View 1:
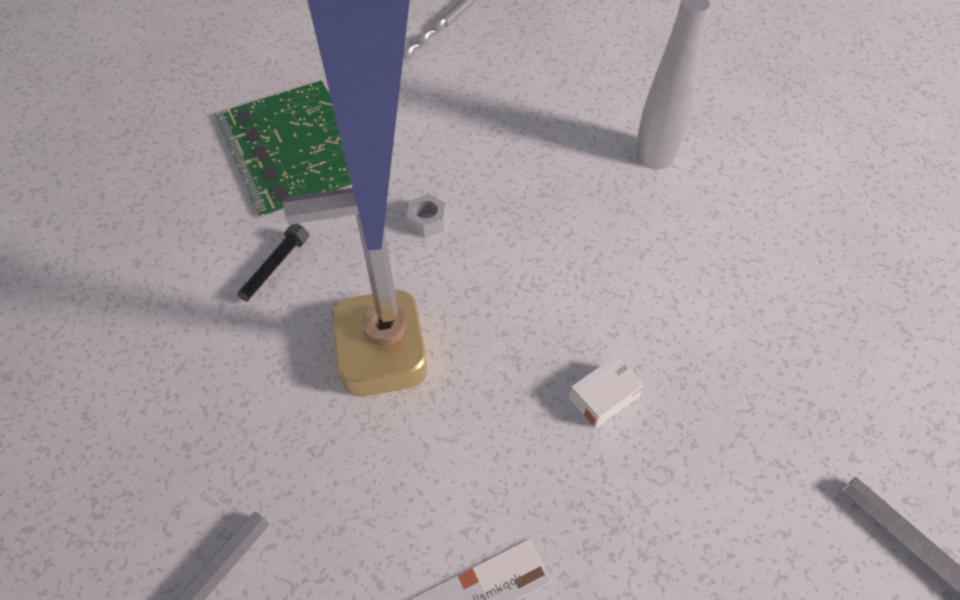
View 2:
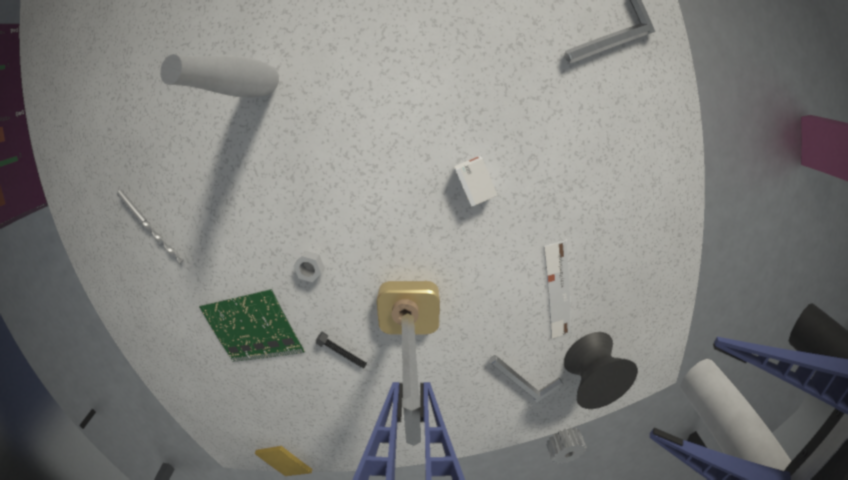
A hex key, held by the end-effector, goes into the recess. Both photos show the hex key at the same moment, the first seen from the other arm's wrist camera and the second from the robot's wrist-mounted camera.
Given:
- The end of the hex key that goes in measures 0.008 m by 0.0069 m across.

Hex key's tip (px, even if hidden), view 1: [387, 313]
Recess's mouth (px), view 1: [383, 320]
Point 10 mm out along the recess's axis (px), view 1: [380, 306]
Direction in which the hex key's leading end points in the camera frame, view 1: [-0.02, 0.52, 0.85]
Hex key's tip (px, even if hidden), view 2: [407, 318]
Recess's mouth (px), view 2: [405, 315]
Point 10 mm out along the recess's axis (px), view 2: [404, 324]
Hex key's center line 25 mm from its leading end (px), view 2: [408, 346]
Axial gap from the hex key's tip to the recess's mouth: 7.0 mm
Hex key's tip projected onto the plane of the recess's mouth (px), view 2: [408, 312]
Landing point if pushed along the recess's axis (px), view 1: [389, 323]

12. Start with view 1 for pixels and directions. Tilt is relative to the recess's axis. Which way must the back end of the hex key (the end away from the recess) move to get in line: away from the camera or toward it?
Away from the camera

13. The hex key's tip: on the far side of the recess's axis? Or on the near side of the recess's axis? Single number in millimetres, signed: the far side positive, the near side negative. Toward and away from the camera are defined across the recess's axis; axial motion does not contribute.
-1.9

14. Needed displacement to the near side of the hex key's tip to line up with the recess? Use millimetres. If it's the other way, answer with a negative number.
-1.9

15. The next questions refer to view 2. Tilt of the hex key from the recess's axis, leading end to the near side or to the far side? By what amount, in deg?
0 degrees

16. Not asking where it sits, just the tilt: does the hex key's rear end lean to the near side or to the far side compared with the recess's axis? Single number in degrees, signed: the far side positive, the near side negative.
0

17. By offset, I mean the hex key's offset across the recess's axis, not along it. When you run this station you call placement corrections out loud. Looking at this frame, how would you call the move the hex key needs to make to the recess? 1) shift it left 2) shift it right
1

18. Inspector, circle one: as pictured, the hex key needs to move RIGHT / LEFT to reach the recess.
Left

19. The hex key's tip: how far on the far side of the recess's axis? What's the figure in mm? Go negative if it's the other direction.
-2.3

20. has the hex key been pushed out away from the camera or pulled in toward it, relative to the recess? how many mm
pulled in toward the camera, 2.3 mm
